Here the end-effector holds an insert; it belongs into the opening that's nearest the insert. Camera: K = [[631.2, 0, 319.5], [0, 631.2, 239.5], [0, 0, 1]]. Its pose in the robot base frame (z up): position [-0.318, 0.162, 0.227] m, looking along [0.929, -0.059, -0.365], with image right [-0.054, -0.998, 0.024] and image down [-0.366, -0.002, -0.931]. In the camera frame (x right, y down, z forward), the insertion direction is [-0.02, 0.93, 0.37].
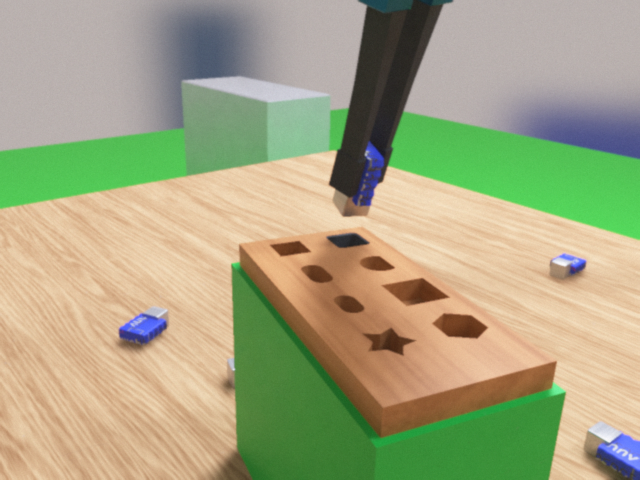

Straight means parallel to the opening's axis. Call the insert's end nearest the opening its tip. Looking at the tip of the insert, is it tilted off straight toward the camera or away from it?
Away

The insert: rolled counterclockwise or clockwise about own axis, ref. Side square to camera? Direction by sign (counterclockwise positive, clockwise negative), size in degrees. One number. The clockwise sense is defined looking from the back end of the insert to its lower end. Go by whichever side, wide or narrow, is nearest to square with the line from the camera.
32

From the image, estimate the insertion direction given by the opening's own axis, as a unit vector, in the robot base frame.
[0.00, 0.00, -1.00]

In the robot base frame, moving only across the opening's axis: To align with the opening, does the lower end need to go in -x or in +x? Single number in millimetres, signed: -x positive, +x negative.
4.4

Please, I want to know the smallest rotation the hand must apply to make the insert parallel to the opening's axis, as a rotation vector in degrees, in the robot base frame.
[-10, 15, 0]

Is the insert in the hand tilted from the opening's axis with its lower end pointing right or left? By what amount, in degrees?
Left, 11°

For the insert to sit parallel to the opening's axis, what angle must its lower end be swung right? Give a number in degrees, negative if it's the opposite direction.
11

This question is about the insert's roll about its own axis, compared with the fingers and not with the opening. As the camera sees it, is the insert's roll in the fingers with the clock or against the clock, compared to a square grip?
with the clock

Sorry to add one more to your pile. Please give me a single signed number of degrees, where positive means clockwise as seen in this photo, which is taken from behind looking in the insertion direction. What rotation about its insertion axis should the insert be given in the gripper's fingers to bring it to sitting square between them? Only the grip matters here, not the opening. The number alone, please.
-28

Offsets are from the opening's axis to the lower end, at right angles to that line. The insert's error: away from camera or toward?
Away from the camera.

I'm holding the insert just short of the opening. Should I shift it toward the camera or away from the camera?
I should shift it toward the camera.

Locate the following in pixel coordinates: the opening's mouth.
x=347, y=240

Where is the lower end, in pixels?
x=349, y=208

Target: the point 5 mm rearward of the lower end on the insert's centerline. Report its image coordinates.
x=352, y=199

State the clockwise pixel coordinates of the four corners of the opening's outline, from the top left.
x=325, y=236, x=354, y=232, x=370, y=243, x=340, y=248

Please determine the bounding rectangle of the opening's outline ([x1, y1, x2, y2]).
[325, 232, 370, 248]

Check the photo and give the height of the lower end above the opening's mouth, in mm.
14.3 mm

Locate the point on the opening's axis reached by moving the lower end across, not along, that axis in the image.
x=349, y=211

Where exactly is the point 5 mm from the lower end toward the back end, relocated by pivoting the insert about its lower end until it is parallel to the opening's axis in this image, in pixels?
x=350, y=198

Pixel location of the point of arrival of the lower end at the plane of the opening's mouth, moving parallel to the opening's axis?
x=348, y=236
